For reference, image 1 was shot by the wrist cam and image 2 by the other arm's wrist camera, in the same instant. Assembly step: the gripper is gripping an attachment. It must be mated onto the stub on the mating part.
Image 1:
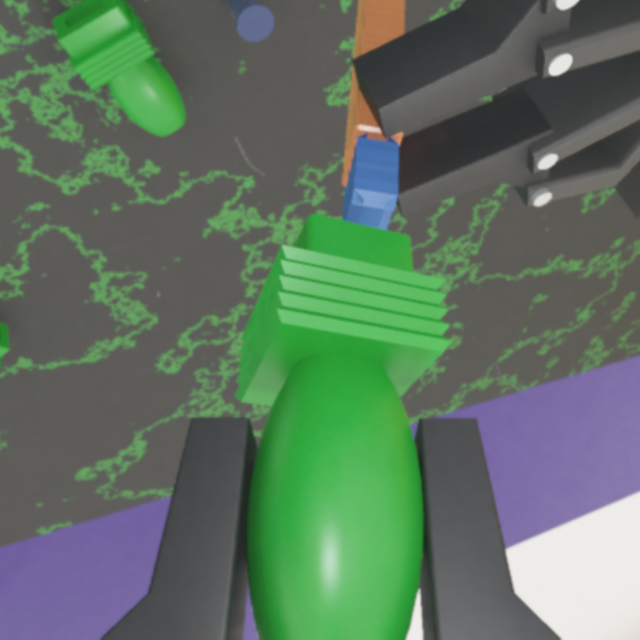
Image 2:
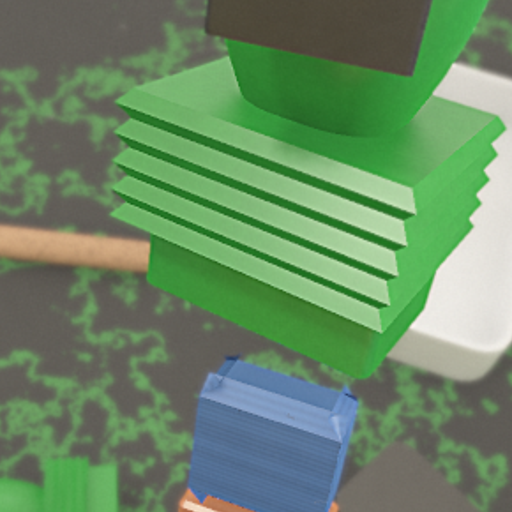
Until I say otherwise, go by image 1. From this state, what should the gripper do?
Tilt the attachment's rear end 3 degrees left, pivoting on its leading end. Roll it 10 degrees counterclockwise, as seen from its rear end. Shift the attachment 5 mm right and 2 mm toward the camera. Then push it straight on.
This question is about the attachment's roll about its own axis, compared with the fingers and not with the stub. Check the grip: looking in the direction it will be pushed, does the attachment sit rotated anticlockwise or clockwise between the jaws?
It sits rotated clockwise between the jaws.
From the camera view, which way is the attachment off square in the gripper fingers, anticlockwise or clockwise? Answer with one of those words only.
clockwise
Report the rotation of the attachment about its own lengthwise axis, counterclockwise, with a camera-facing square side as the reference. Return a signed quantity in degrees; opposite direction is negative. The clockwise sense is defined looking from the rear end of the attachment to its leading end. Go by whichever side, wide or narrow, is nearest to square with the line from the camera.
-18
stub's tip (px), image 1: (367, 228)
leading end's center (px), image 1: (336, 268)
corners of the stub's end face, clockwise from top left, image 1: (354, 197), (396, 204), (378, 256), (340, 250)
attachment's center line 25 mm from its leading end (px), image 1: (335, 397)
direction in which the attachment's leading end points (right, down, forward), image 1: [0.00, -0.79, 0.61]
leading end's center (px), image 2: (288, 294)
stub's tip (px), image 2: (283, 384)
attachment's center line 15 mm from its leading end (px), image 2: (314, 168)
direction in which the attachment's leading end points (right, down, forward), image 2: [-0.15, 0.82, 0.55]
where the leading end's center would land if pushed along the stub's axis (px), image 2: (277, 357)
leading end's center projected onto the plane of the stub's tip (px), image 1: (340, 232)
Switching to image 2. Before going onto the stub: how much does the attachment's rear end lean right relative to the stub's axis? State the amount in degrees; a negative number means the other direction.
1
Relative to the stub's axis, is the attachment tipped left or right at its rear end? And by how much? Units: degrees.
1 degree right
